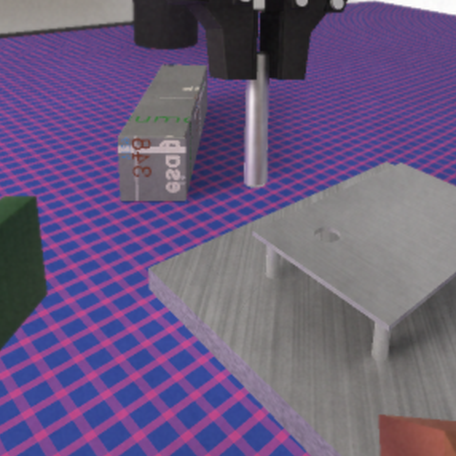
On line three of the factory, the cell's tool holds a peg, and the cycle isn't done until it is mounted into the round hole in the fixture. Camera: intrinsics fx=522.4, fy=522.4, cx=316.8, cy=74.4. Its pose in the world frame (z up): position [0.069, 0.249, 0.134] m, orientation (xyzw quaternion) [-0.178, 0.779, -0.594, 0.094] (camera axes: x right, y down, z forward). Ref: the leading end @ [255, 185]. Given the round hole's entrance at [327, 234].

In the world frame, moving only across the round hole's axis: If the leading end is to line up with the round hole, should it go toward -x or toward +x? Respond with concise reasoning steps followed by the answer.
Move to the right ≈ 26.8 mm, along [-0.91, -0.40, 0.00]
Move further from the camera ≈ -3.2 mm, along [0.40, -0.91, 0.00]
x: 26.8 × -0.91 + -3.2 × 0.4 = -25.7 mm
Answer: -x
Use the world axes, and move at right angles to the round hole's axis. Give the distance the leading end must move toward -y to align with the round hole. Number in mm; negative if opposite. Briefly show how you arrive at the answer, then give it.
Move to the right ≈ 26.8 mm, along [-0.91, -0.40, 0.00]
Move further from the camera ≈ -3.2 mm, along [0.40, -0.91, 0.00]
y: 26.8 × -0.4 + -3.2 × -0.91 = -7.8 mm
Answer: +7.8
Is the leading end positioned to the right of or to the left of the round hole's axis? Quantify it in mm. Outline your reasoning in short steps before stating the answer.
Leading end at [255, 185], round hole at [327, 234]
Gap along the axis ≈ 16.5 mm
Pushed straight in, it lands at [253, 225]
Its miss has a component of 74.3 px to the left
Scale that way ≈ 2.77 px/mm
Offset = 74.3 / 2.77 = 26.8 mm
Answer: left, 26.8 mm
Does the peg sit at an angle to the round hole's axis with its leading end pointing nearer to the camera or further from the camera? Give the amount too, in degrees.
nearer, 13°
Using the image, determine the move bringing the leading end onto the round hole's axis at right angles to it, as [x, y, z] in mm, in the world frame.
[-25.8, -7.9, 0.0]
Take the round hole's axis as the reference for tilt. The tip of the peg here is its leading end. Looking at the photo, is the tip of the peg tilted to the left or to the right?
To the right.
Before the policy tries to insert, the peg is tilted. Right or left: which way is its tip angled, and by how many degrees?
Right, 2 degrees
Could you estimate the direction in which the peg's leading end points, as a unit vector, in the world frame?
[-0.12, 0.20, -0.97]
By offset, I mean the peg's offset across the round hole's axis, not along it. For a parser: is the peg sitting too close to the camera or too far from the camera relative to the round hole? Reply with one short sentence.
It is too far from the camera.
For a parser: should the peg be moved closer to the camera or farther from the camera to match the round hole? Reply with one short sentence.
It should be moved closer to the camera.
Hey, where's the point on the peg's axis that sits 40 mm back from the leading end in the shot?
[257, 72]
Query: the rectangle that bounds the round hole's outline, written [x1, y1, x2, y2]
[314, 227, 340, 242]
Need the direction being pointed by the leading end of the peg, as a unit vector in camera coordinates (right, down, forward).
[-0.03, 1.00, 0.05]
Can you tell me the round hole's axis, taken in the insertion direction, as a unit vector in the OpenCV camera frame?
[-0.07, 0.96, 0.28]
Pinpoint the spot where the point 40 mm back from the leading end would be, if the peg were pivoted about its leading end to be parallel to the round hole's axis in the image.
[259, 76]
